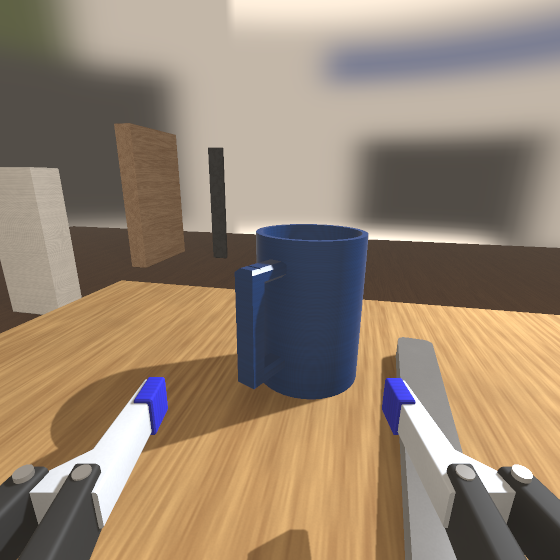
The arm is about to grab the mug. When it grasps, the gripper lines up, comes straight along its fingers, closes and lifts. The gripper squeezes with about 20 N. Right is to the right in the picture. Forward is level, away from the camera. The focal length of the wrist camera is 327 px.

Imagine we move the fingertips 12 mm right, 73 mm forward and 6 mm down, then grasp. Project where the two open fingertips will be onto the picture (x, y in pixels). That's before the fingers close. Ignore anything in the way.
(226, 327) and (366, 328)

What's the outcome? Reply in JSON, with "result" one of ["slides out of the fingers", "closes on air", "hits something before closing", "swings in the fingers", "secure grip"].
{"result": "secure grip"}
